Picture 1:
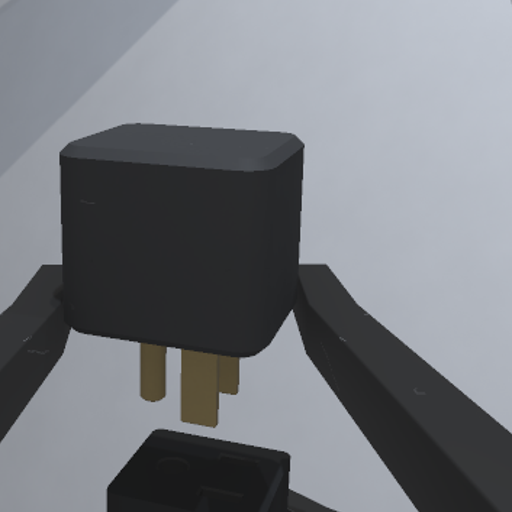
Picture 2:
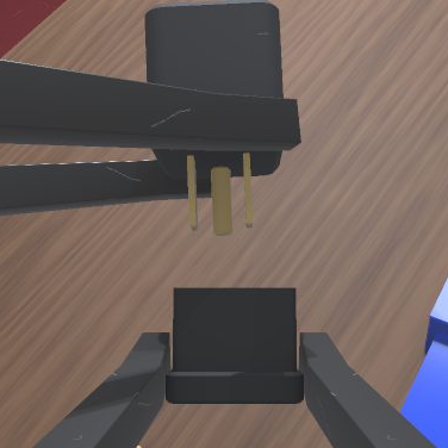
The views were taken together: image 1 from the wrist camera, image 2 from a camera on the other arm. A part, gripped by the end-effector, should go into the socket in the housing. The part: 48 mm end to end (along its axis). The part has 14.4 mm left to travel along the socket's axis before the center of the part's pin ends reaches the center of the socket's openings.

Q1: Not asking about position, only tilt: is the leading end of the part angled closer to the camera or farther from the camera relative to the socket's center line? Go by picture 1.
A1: Farther

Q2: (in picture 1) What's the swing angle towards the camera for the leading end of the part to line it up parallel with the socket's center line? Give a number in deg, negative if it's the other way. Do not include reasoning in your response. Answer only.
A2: 2.3

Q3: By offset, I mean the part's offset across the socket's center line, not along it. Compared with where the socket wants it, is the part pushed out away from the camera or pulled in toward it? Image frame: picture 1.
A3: Pulled in

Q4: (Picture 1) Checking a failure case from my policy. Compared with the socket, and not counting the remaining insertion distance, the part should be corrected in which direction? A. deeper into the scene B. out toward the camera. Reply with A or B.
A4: A

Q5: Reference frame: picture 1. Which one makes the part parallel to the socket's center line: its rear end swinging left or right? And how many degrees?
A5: 0.9° right
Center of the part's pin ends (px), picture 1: (183, 402)
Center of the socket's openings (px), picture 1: (202, 471)
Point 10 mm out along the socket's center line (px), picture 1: (204, 421)
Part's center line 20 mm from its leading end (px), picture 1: (184, 297)
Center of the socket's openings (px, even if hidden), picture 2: (234, 291)
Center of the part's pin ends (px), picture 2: (222, 231)
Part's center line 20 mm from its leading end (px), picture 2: (218, 147)
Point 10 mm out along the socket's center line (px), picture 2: (234, 248)
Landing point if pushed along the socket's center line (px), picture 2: (222, 292)
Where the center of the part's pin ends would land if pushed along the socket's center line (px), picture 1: (181, 475)
